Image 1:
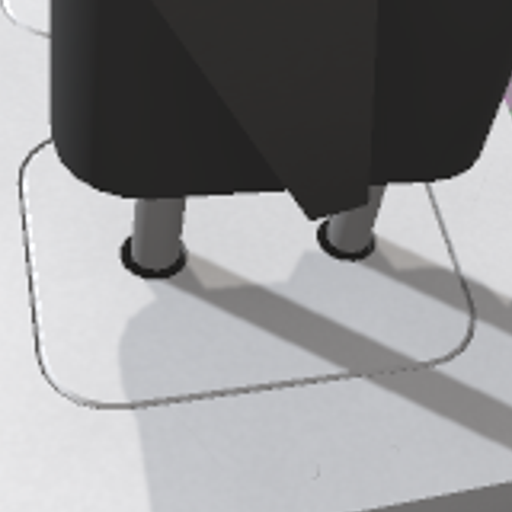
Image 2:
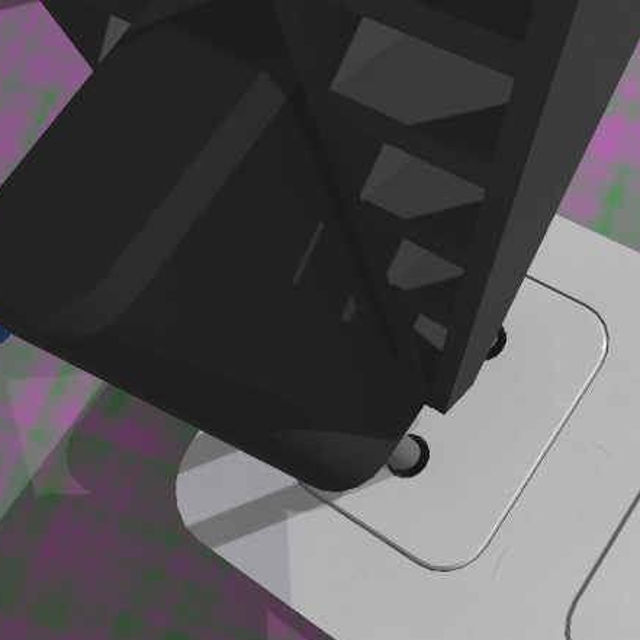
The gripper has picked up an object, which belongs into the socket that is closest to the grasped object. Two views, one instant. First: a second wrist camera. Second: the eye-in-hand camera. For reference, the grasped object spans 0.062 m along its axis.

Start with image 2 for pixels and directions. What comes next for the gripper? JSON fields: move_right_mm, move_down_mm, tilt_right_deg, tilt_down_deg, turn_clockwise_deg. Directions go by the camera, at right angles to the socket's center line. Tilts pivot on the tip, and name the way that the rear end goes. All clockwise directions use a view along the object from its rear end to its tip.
{"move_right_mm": 0.2, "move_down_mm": 0.1, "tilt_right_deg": 0, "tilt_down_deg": 0, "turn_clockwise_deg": 0}
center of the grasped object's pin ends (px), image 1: (254, 246)
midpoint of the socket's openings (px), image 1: (254, 245)
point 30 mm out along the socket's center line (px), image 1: (300, 22)
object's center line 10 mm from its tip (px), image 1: (268, 181)
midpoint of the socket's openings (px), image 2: (446, 397)
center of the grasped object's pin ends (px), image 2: (445, 396)
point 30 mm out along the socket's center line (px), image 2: (350, 300)
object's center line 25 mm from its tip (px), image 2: (367, 319)
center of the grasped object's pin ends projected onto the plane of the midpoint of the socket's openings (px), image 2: (445, 396)
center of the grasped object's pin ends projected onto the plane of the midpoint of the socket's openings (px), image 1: (254, 247)
